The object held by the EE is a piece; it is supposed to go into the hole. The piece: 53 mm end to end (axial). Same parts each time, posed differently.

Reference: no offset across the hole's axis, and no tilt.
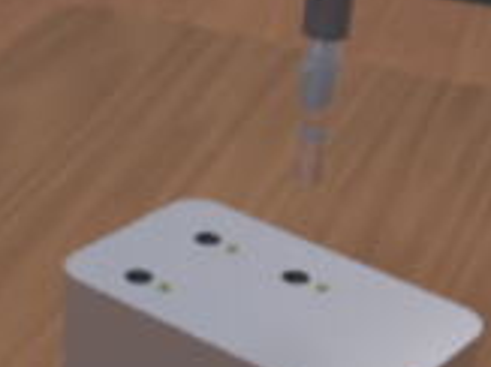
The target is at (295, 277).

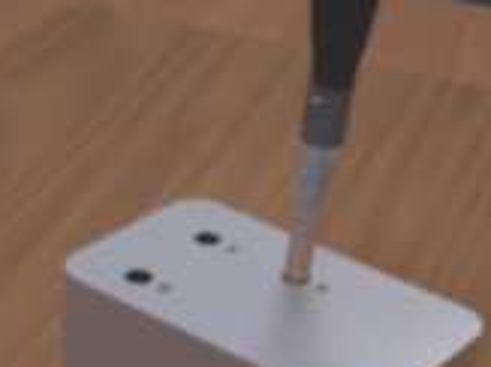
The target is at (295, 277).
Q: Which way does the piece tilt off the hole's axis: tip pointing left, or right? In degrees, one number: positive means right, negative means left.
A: -3
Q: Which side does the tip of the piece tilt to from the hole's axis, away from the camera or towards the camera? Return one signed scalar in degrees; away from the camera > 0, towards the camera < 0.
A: 1
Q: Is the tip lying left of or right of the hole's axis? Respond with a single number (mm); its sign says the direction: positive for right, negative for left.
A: 0.1
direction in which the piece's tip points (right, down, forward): [-0.15, 0.87, 0.48]
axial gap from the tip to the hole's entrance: 0.3 mm

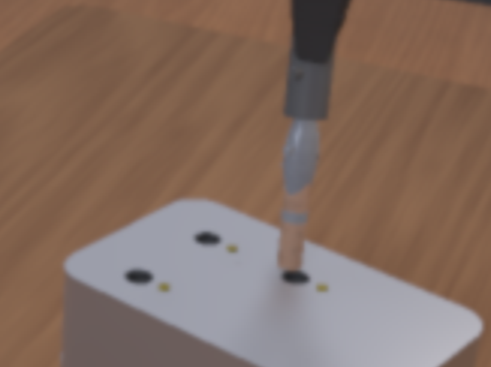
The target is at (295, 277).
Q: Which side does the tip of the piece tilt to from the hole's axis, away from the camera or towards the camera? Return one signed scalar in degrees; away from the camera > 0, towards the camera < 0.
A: -13
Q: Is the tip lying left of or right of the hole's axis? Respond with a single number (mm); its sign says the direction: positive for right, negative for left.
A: -1.3
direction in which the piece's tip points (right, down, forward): [-0.10, 0.96, 0.25]
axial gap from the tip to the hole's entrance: 0.6 mm

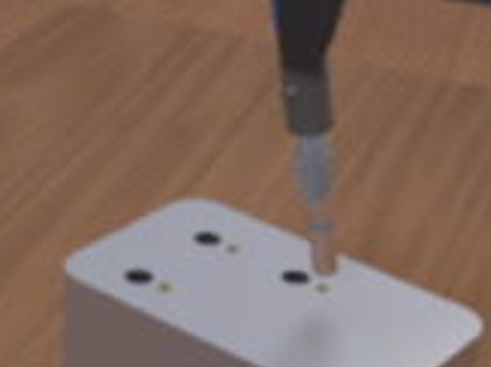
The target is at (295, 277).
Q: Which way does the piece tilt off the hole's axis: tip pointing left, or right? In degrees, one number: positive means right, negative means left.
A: 12
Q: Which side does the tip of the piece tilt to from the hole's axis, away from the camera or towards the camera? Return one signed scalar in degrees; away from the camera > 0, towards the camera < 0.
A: 2
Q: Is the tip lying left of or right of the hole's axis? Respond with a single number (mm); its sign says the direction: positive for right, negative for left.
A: 4.7
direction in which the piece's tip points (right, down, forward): [0.11, 0.88, 0.47]
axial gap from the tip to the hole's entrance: 5.4 mm
